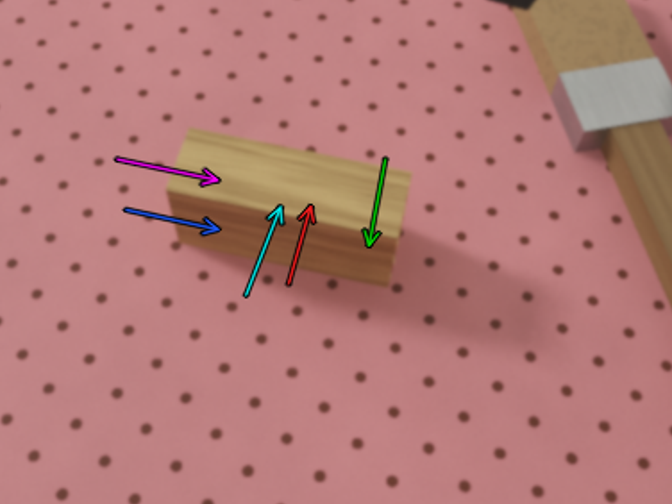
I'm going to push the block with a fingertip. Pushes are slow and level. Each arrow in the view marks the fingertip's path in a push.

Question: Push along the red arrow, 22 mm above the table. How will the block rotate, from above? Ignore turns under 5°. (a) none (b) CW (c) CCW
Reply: c
